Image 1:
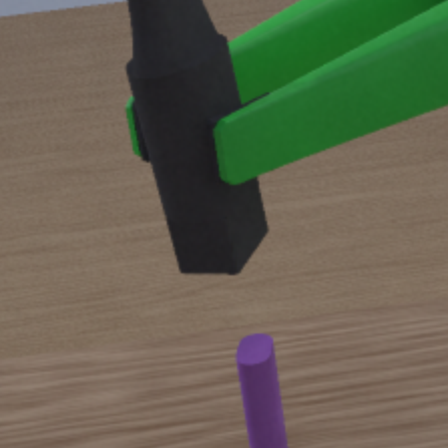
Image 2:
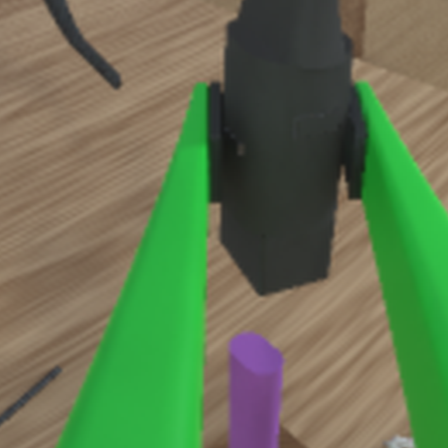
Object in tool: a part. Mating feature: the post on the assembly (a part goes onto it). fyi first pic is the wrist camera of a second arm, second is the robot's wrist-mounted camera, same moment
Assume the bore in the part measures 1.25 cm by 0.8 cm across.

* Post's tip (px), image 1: x=254, y=348
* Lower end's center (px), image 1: x=225, y=251
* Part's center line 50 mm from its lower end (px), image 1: x=168, y=16
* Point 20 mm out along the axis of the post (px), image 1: x=242, y=265
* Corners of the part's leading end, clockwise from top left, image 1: x=213, y=229, x=270, y=230, x=239, y=275, x=178, y=274
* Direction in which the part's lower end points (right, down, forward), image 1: [0.17, 0.88, 0.45]
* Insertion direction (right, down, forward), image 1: [0.10, 0.90, 0.43]
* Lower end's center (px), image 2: x=272, y=259
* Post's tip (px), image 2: x=256, y=353
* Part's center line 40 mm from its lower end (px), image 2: x=287, y=53
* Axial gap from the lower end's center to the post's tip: 23.4 mm
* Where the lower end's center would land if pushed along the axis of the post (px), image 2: x=268, y=345
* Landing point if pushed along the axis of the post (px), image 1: x=240, y=349
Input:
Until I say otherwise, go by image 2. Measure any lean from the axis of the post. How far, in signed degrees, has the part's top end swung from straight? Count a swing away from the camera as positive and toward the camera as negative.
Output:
+4.1°
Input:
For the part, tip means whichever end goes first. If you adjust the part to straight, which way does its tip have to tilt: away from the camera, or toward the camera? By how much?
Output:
Away from the camera, 4.1 degrees
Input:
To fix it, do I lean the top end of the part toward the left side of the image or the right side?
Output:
Left side
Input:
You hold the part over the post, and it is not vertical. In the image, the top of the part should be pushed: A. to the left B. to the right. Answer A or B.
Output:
A
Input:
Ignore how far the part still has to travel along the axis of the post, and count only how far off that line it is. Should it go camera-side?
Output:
Yes.
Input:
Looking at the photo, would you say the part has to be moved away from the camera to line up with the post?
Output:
No
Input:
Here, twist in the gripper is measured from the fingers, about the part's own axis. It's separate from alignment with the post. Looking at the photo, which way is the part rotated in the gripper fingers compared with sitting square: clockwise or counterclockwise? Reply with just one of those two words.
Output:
counterclockwise
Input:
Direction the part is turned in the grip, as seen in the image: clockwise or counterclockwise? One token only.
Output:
counterclockwise
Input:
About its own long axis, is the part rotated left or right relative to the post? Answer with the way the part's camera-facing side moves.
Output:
Left
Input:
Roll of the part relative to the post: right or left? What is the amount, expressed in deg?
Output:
Left, 14.0°
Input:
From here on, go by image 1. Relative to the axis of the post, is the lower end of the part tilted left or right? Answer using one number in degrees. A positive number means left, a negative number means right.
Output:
-4.4
